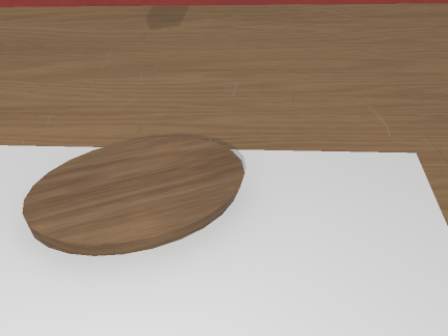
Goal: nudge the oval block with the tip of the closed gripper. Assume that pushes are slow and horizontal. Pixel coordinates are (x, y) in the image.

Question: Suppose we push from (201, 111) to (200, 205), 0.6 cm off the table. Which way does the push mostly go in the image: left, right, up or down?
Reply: down

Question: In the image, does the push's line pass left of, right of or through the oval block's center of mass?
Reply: Right of it

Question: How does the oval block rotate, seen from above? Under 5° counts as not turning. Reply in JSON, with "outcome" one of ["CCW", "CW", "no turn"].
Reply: {"outcome": "CW"}
